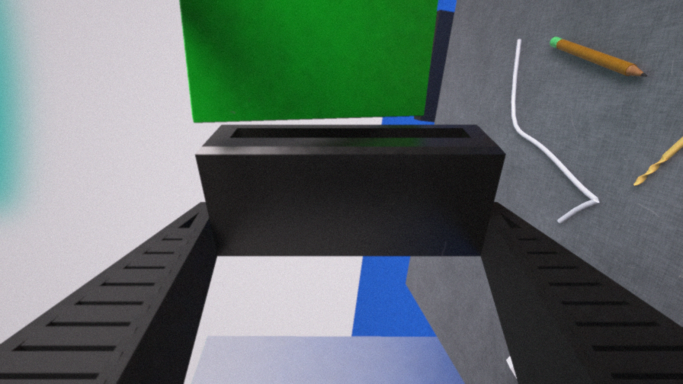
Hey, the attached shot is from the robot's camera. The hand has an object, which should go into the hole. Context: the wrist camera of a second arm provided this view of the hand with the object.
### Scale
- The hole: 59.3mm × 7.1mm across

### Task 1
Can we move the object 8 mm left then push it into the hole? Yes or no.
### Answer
No. That move goes the wrong way. Tilt the object's back end 3° left and 8° to the near side, pivoting on its leading end. Turn it 24° clockwise, as seen from its back end. Shift the object 8 mm right. Then slide it straight in.
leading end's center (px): (319, 117)
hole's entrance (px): (350, 132)
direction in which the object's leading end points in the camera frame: [-0.04, 0.93, 0.36]
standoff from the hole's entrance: 4 mm
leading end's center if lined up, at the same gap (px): (350, 117)
